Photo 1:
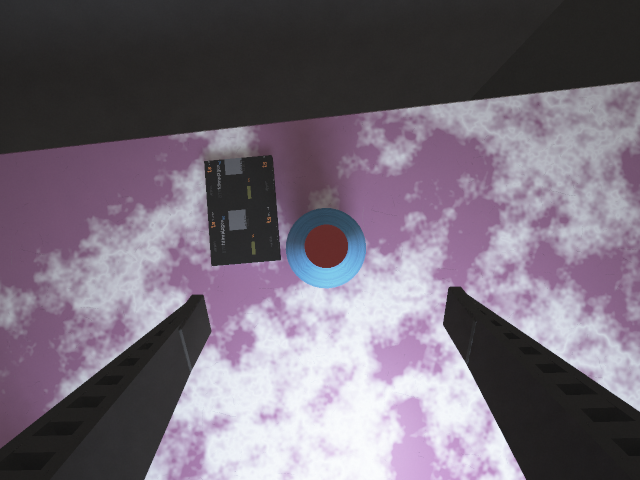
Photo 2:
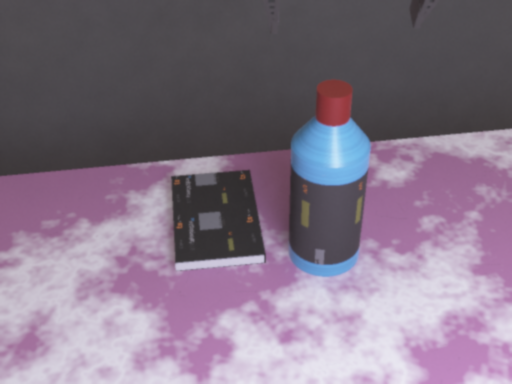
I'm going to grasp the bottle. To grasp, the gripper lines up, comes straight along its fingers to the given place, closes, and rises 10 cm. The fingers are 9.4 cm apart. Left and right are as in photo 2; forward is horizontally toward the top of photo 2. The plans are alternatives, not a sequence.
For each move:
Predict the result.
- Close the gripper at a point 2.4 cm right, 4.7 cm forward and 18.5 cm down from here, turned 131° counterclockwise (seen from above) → It slips out as the fingers close.
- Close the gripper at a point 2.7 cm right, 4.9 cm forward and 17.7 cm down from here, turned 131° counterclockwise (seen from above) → A finger catches its edge, and pushes it aside.
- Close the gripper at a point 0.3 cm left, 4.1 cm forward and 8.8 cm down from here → It's held firmly, and lifts cleanly.
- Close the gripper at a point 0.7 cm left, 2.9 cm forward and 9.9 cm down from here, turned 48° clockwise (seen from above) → It's held firmly, and lifts cleanly.
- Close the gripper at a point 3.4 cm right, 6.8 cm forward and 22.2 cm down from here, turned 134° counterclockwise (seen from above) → The fingers miss it, and close on air.
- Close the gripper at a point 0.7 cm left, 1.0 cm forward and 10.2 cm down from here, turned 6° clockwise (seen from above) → It slips out as the fingers close.
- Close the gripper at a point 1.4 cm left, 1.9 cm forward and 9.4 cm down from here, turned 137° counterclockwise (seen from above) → It's held firmly, and lifts cleanly.
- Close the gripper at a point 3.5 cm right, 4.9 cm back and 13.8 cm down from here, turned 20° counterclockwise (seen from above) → The fingers miss it, and close on air.
